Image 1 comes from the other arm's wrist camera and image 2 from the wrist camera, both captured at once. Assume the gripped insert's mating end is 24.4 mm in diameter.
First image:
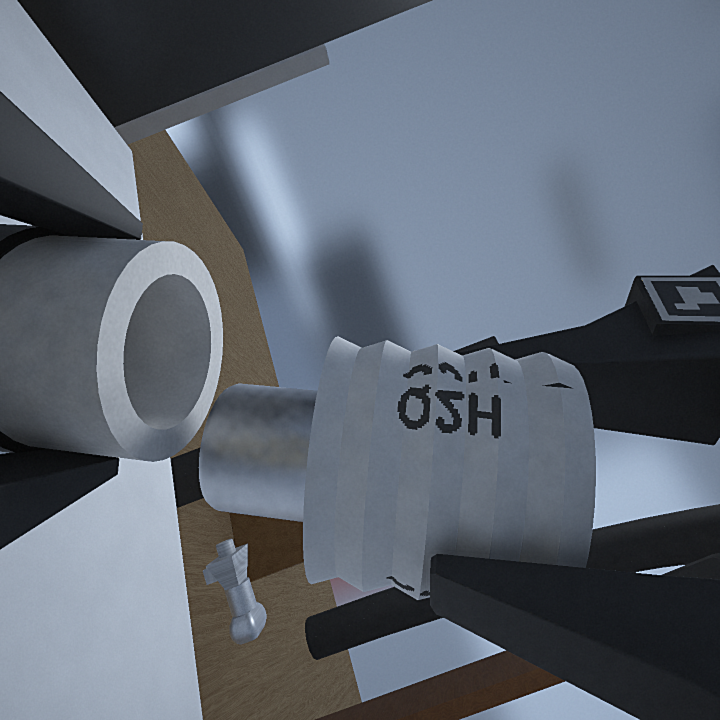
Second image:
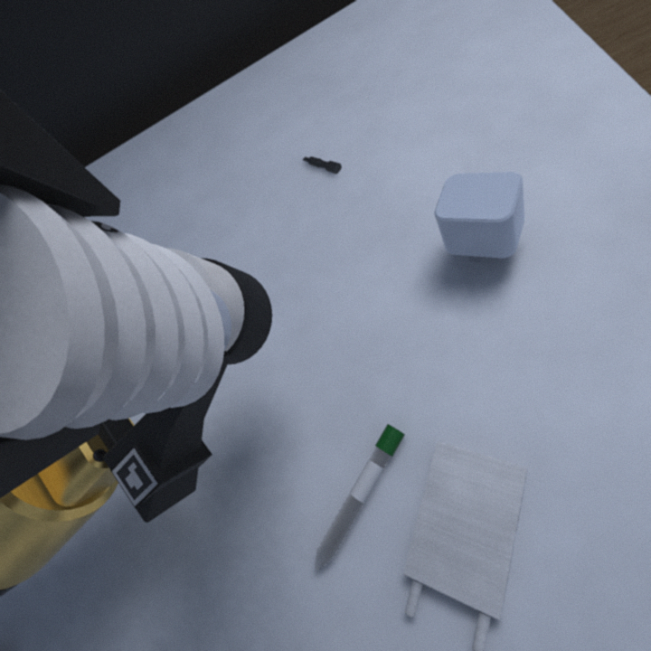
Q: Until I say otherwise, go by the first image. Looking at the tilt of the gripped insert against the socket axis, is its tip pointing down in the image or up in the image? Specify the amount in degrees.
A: 0°
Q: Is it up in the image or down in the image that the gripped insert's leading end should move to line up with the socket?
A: Up
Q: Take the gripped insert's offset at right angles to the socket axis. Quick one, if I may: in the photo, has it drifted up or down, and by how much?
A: Down, 16.2 mm
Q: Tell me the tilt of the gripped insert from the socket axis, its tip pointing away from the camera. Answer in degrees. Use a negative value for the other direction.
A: -1
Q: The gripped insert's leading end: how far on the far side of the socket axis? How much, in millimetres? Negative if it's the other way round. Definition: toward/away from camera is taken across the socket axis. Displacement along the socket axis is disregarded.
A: 10.2
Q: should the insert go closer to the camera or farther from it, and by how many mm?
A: closer to the camera, 10.2 mm
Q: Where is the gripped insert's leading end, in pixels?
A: [227, 445]
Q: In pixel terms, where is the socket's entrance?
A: [174, 352]
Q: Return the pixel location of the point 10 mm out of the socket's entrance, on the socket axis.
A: [226, 356]
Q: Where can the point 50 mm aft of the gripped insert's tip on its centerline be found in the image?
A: [489, 473]
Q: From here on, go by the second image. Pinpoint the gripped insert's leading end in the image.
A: [195, 327]
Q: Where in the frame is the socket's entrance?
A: [161, 306]
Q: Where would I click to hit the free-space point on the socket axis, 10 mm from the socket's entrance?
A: [140, 303]
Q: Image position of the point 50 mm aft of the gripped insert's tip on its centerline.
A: [43, 311]
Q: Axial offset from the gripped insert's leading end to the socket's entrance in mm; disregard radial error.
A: 8.0 mm
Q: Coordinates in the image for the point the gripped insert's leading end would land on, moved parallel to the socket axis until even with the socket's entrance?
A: [209, 328]
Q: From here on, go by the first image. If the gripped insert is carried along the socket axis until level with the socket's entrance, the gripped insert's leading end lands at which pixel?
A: [189, 440]
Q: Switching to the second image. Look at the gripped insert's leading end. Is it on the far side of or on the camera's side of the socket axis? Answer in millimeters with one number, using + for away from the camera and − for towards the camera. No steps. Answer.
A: -18.4
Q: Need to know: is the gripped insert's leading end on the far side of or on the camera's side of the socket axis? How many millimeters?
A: Camera's side, 18.4 mm
